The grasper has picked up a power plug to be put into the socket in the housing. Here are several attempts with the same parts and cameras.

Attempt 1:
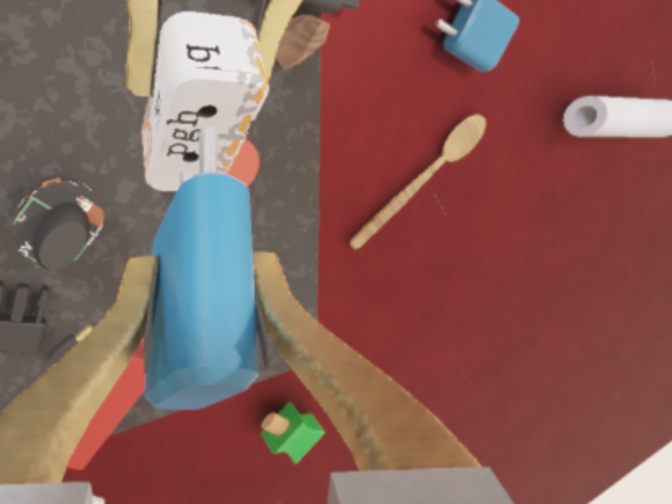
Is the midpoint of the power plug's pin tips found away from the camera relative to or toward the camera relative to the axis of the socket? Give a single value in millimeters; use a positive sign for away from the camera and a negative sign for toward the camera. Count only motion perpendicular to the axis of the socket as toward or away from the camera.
2
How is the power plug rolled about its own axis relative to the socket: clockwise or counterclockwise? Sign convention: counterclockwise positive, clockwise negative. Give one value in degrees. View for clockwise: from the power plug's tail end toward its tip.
-4
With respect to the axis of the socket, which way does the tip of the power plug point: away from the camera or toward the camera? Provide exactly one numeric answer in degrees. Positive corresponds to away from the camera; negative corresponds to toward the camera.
3

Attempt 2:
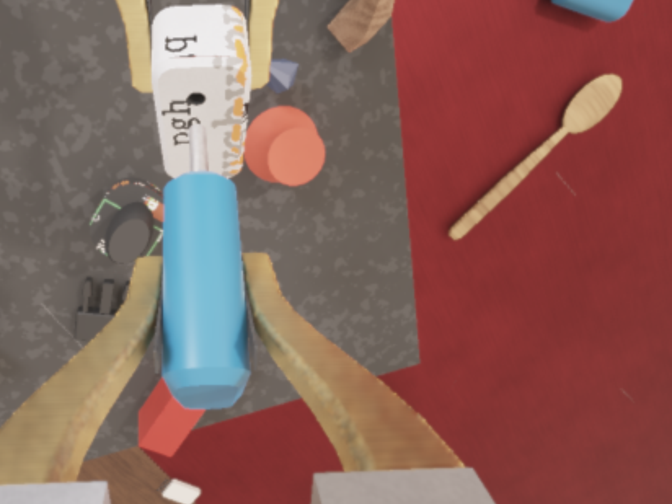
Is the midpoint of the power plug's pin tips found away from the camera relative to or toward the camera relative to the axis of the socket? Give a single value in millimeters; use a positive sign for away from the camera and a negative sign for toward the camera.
0
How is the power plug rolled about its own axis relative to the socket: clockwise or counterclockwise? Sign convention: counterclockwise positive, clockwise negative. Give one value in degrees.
0
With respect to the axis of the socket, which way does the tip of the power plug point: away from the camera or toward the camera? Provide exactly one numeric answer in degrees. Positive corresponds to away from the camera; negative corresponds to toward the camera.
0

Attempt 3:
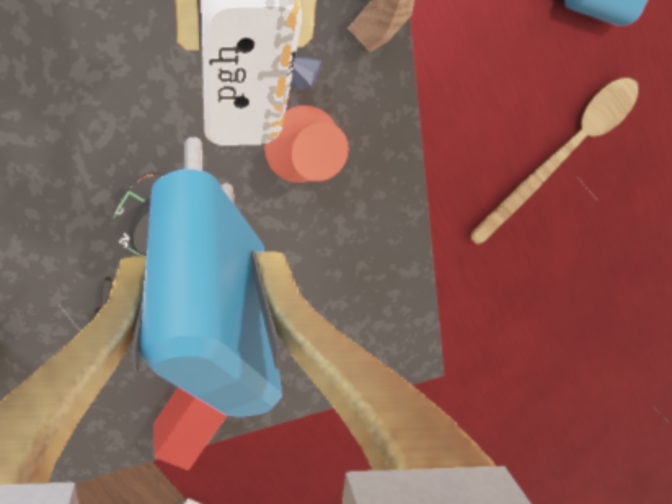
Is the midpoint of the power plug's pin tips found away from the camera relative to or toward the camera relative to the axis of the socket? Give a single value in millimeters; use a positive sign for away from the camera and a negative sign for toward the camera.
12
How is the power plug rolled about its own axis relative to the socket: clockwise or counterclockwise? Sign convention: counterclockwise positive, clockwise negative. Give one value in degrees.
27
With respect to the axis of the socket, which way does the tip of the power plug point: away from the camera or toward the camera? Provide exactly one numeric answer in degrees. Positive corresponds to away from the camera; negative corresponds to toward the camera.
6

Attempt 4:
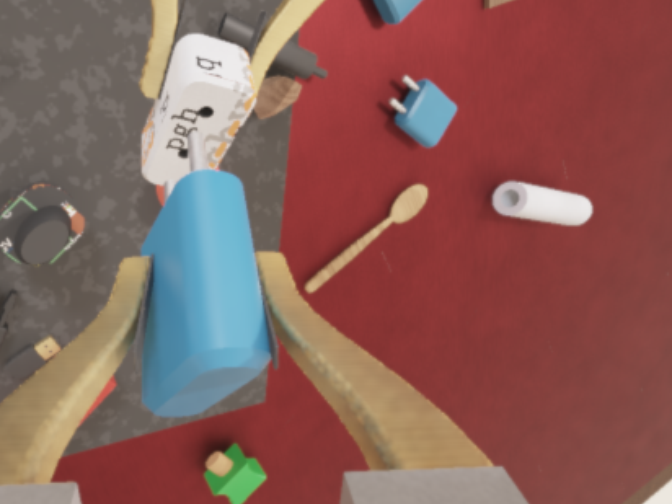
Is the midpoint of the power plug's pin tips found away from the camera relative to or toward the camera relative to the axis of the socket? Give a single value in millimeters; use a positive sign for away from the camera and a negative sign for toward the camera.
-12
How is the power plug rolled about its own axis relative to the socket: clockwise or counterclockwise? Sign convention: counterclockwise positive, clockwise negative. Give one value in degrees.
-1
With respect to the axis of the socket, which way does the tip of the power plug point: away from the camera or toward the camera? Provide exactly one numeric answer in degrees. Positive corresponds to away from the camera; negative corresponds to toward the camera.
1

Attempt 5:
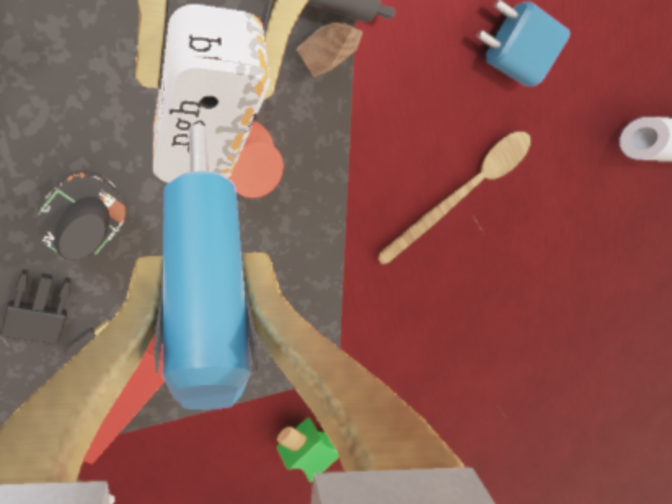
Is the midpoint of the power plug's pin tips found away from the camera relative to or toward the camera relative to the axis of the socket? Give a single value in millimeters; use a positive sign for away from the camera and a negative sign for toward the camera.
2
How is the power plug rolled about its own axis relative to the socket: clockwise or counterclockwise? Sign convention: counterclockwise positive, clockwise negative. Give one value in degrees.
12
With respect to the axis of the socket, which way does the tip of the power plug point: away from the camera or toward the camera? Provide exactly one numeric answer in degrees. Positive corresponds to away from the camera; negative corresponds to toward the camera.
0

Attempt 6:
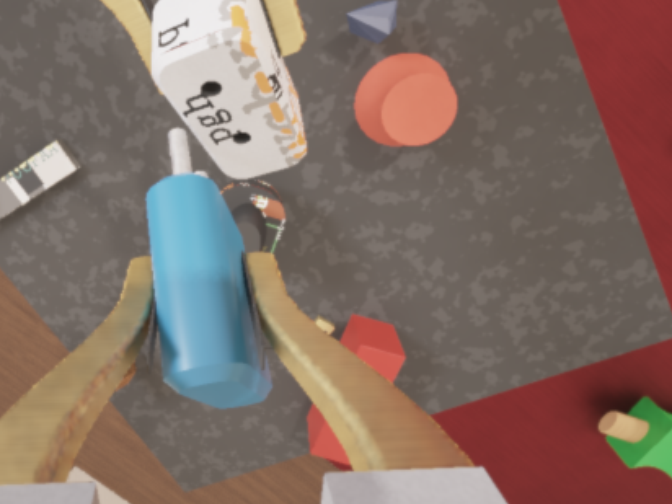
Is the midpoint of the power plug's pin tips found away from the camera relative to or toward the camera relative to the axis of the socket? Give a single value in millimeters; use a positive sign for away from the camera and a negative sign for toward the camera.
14
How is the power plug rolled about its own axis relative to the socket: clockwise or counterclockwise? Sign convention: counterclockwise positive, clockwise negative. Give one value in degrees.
-9
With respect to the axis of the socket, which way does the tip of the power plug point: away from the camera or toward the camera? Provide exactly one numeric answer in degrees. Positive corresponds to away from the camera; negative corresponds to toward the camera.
1

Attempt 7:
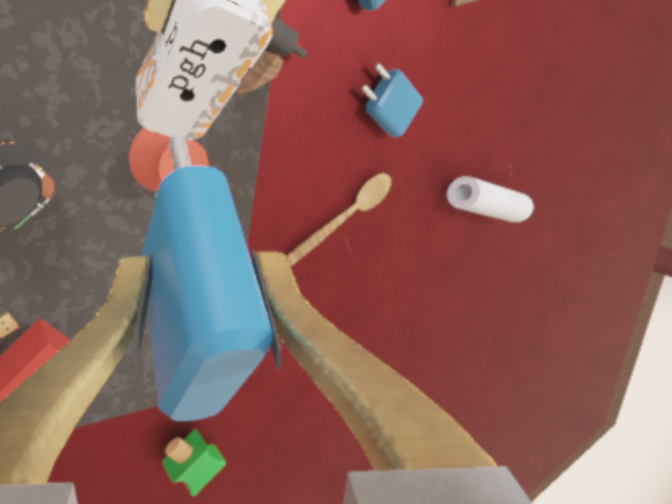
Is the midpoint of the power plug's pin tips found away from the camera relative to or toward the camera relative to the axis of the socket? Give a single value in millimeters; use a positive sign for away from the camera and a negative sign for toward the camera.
7
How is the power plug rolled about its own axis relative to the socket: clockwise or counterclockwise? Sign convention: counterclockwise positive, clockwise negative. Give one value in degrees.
12
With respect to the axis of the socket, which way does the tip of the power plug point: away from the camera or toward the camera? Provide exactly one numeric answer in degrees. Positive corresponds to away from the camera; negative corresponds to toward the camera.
5

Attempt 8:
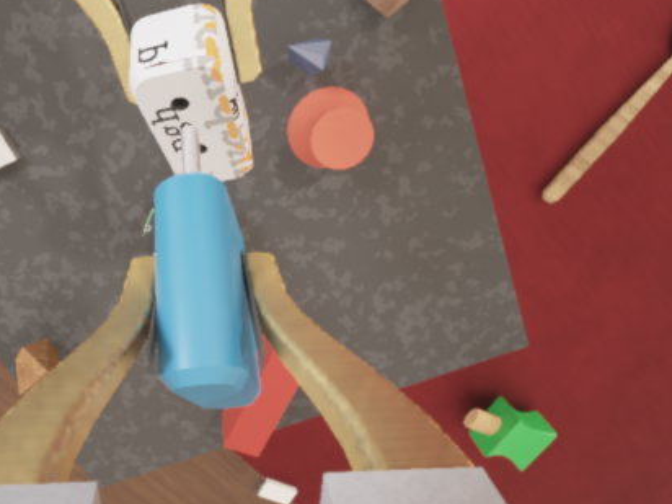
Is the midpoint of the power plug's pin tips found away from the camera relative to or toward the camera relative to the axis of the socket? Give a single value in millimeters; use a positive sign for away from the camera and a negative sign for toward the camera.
1
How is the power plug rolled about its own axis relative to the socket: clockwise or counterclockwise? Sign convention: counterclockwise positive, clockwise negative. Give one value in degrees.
-2
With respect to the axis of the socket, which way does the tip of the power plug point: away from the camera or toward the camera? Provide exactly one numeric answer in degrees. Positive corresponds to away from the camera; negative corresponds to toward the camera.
0
